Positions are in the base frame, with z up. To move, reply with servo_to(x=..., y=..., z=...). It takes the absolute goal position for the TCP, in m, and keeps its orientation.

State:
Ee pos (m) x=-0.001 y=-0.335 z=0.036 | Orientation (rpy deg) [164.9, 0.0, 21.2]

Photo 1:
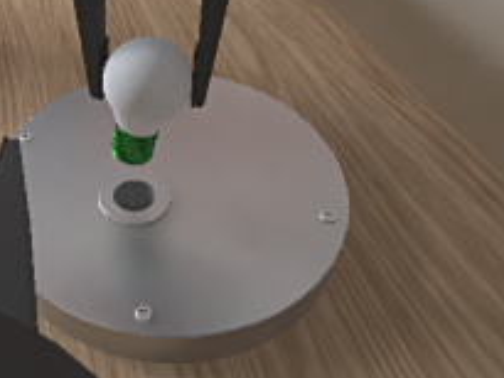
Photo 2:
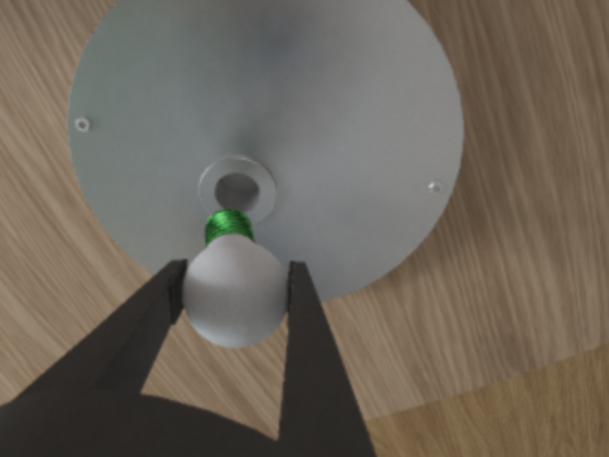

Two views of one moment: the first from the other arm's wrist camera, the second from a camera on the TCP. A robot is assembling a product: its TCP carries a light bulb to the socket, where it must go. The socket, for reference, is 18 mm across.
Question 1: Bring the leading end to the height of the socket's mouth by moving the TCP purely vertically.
servo_to(x=-0.001, y=-0.335, z=0.010)

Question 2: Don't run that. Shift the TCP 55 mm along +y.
servo_to(x=-0.001, y=-0.280, z=0.036)
